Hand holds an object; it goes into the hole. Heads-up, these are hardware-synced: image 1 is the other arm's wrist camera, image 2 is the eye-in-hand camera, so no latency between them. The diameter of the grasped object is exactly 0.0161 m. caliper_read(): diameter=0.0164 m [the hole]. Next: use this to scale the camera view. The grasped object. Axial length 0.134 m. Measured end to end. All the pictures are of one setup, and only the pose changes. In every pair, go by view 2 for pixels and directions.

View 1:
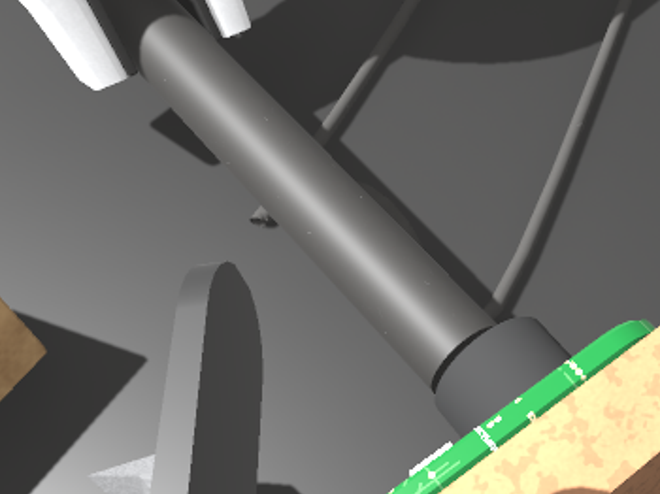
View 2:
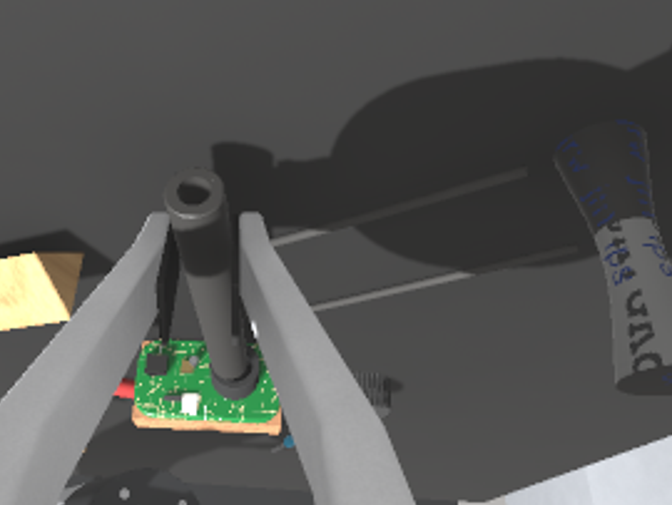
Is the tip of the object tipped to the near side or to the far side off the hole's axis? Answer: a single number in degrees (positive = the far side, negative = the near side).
1.4
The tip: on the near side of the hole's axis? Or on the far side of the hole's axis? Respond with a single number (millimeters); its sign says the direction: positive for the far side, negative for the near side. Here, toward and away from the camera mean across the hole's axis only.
0

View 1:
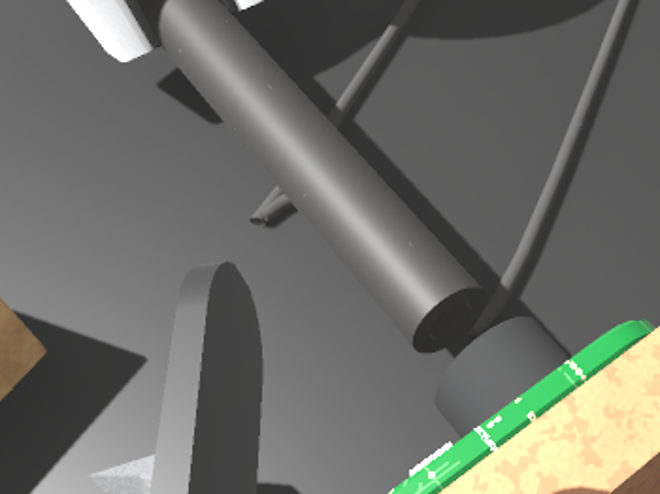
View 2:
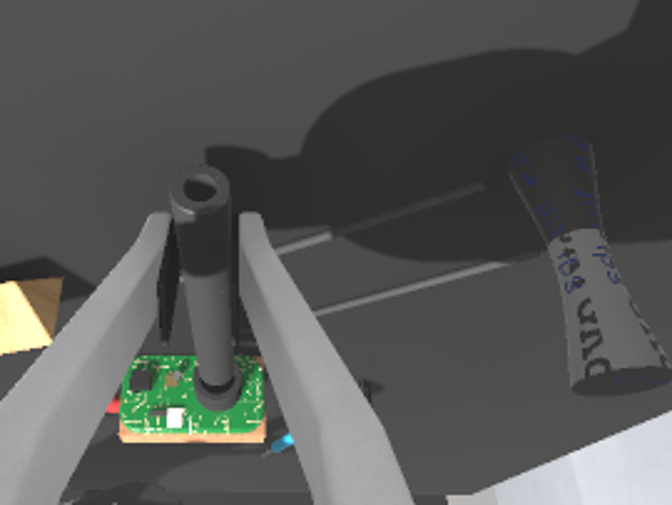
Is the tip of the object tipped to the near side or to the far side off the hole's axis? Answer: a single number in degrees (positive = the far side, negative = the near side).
0.0
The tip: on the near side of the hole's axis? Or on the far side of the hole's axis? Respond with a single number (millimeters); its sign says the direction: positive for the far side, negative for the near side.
0

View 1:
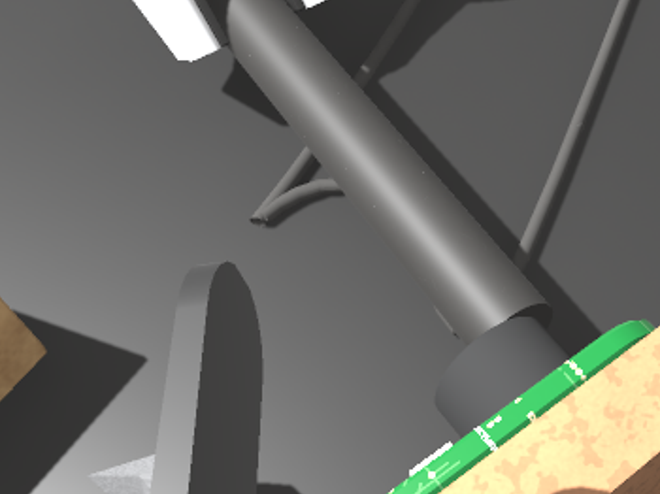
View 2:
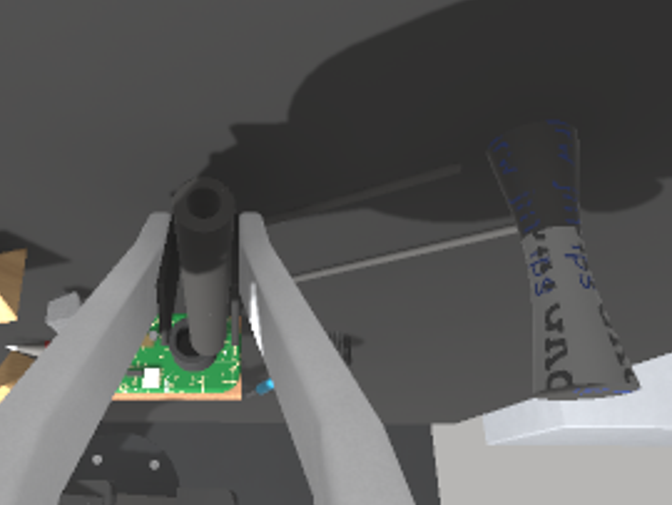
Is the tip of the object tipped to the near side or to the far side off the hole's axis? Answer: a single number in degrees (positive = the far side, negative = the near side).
0.6

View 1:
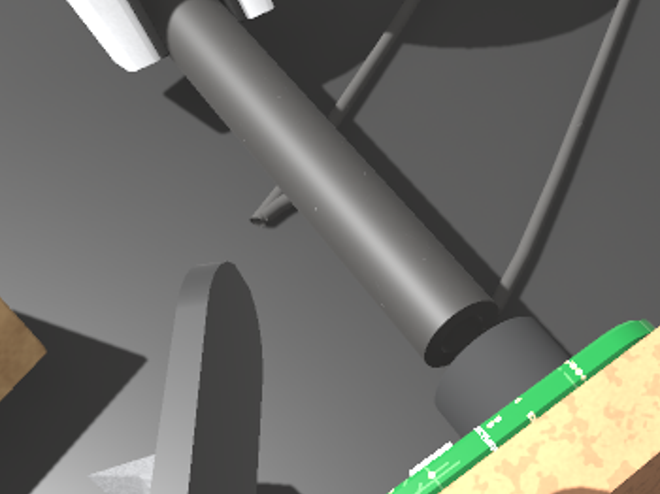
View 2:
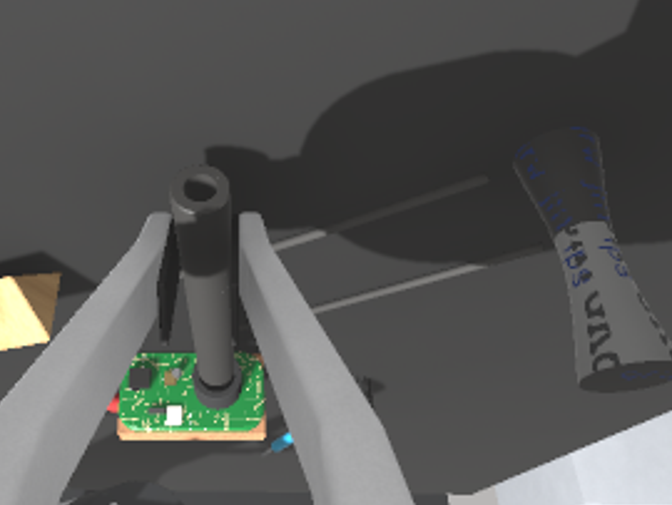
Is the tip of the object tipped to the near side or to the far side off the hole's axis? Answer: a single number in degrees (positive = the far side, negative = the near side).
0.0
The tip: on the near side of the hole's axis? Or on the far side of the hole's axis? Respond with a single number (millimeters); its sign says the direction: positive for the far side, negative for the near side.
0
